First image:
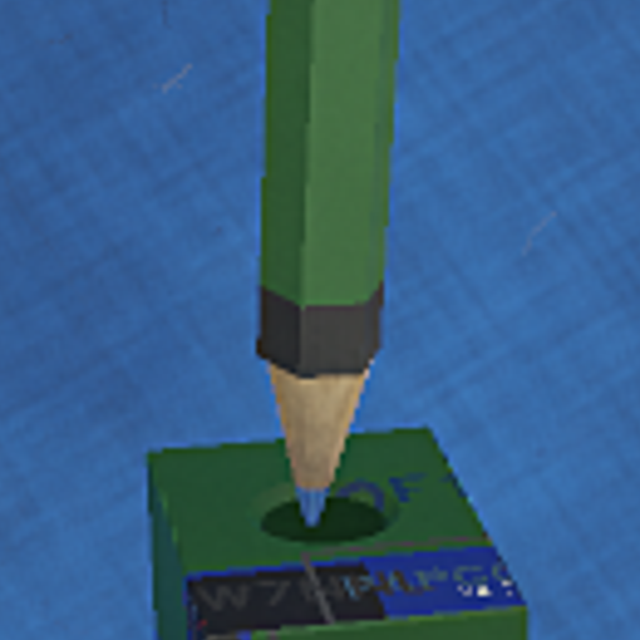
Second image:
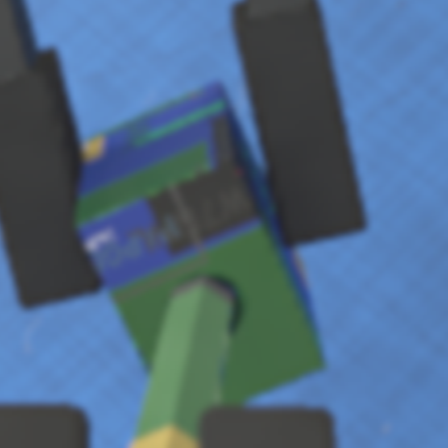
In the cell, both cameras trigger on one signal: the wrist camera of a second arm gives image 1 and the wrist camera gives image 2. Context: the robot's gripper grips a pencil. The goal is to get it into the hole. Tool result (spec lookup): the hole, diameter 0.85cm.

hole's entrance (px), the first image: (323, 510)
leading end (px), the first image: (311, 522)
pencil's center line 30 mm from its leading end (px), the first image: (331, 81)
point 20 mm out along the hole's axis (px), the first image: (319, 223)
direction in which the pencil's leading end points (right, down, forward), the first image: [-0.05, 0.82, 0.58]
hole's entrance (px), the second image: (207, 313)
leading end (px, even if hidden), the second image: (207, 284)
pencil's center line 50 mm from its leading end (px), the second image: (182, 399)
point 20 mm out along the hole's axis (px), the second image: (212, 366)
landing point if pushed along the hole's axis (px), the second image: (206, 282)
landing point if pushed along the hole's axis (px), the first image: (311, 535)

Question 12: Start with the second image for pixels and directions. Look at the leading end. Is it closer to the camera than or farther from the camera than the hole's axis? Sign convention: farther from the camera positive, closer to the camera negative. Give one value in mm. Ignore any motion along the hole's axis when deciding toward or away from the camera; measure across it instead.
-4.0

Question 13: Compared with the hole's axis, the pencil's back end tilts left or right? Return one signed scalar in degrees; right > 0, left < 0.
-4

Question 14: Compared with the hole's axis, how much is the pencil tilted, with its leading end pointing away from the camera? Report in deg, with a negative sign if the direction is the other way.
4

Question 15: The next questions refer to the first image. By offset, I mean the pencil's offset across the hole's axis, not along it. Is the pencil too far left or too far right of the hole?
left

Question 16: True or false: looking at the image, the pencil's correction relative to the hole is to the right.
True
